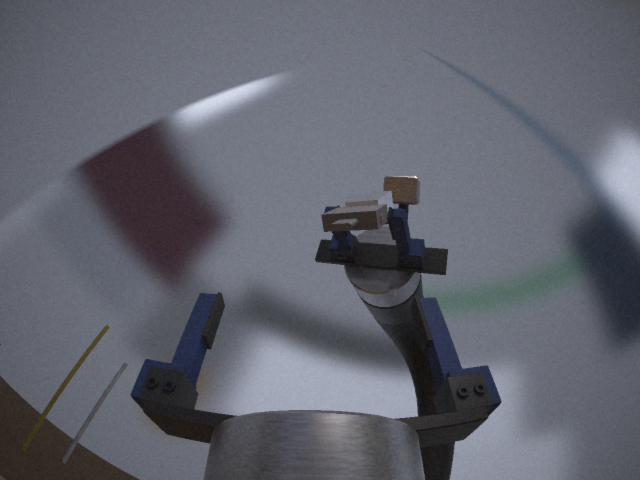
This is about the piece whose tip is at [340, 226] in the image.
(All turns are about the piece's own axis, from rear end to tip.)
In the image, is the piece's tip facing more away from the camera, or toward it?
toward
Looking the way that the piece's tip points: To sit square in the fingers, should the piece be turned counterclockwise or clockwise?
counterclockwise
